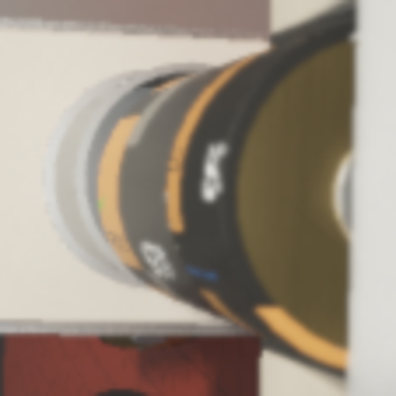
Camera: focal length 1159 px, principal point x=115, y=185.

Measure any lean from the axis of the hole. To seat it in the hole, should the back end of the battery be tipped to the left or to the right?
left
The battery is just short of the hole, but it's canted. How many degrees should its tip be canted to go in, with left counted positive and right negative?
-2°
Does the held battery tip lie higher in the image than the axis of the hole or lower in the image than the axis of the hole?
lower
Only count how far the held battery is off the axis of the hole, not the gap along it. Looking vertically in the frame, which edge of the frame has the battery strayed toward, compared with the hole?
The bottom edge
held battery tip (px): x=209, y=190
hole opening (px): x=190, y=177
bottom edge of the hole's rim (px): x=190, y=283
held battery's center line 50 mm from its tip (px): x=345, y=194
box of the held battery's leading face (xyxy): [97, 76, 317, 303]
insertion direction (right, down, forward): [-0.16, 0.00, 0.99]
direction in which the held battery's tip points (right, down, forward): [-0.20, 0.00, 0.98]
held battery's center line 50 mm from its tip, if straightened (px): x=328, y=193
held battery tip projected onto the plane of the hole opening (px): x=181, y=189
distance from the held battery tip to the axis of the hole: 2 mm
